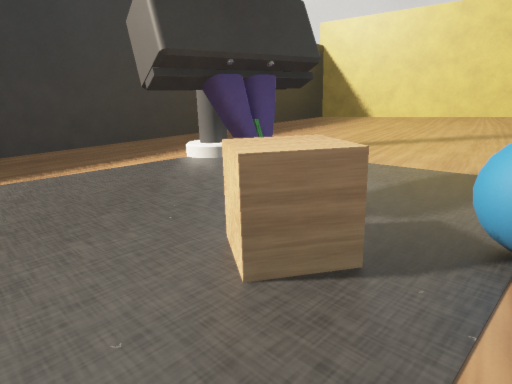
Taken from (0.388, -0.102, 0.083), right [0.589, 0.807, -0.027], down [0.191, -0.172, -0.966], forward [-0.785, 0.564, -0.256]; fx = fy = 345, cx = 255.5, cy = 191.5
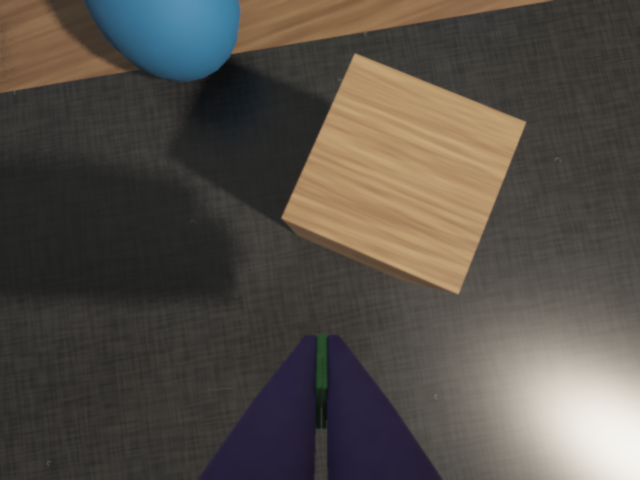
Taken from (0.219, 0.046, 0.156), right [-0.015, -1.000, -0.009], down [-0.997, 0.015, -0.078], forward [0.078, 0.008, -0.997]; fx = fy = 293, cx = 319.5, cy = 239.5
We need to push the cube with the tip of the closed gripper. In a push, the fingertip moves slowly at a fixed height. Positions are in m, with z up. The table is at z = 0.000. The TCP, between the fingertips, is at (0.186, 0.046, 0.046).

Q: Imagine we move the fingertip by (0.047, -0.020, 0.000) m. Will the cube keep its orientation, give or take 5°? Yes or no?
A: Yes
